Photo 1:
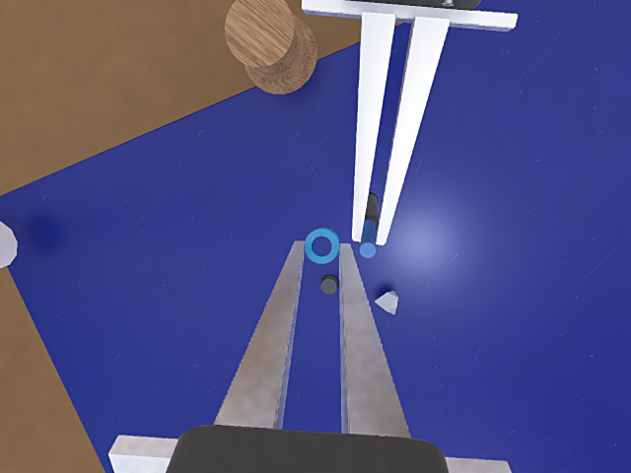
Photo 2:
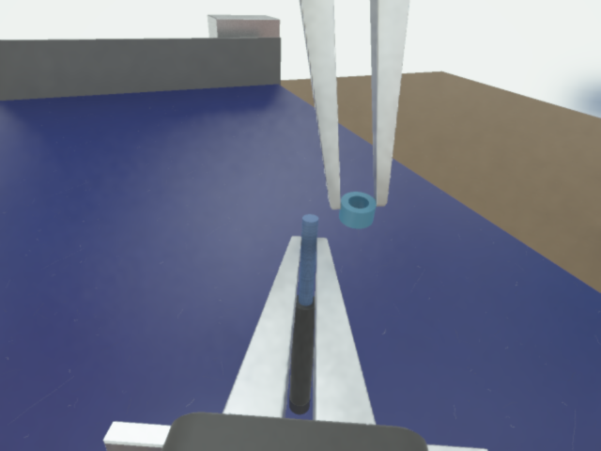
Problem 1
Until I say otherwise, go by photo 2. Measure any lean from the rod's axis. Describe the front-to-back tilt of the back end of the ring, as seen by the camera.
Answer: Leaning toward the camera
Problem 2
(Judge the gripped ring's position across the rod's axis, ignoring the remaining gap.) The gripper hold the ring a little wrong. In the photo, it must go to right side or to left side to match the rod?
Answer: Left side
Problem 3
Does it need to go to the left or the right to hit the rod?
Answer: left
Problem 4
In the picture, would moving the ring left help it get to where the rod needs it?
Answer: Yes
